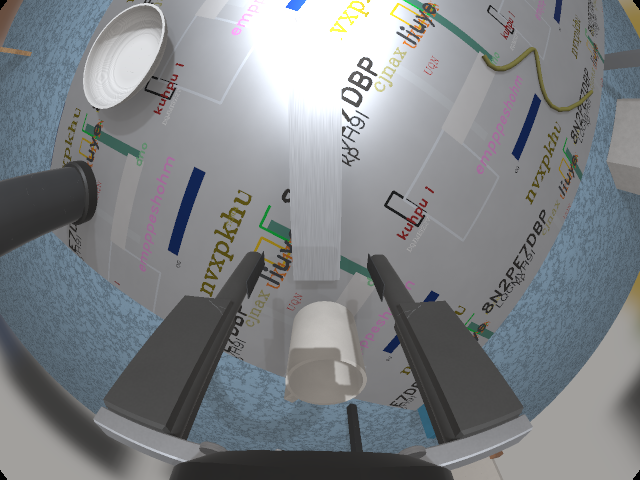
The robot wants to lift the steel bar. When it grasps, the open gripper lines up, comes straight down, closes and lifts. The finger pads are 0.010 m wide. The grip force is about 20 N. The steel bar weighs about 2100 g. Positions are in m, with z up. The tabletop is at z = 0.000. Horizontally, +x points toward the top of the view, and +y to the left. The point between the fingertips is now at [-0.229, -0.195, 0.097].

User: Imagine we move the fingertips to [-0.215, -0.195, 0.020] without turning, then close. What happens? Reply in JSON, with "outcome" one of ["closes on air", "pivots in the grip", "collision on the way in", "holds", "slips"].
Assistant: {"outcome": "pivots in the grip"}
